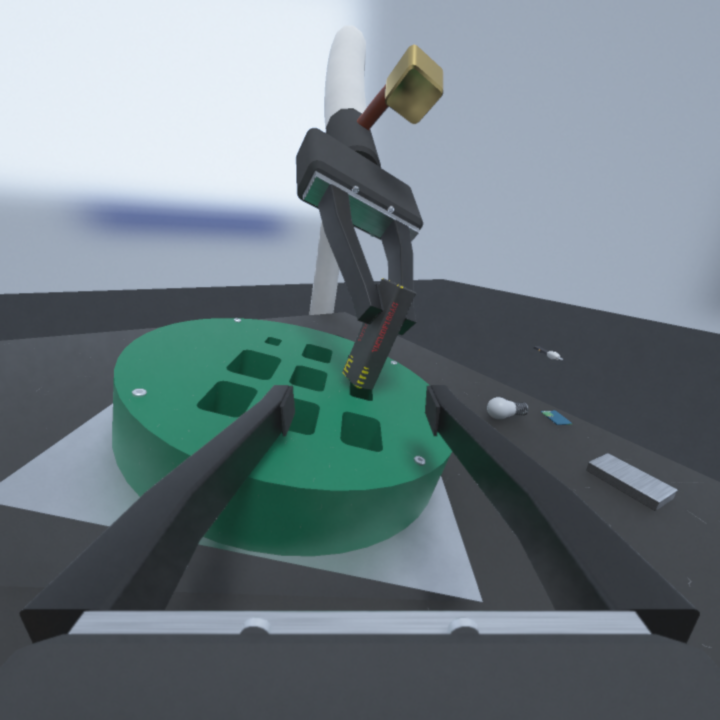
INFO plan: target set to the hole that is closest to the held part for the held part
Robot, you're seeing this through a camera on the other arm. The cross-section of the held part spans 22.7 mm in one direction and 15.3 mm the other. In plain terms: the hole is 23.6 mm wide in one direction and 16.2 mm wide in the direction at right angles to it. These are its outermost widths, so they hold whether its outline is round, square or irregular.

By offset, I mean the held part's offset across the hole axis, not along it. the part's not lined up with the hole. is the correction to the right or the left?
to the right
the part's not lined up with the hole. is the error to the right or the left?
to the left
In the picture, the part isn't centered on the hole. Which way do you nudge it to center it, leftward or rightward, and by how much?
Rightward, 4.7 mm
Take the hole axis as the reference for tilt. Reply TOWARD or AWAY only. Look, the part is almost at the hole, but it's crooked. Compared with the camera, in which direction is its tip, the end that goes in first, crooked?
TOWARD
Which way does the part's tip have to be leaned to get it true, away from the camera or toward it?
Away
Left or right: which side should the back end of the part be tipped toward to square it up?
Left
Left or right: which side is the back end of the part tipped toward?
Right
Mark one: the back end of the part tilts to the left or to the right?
right
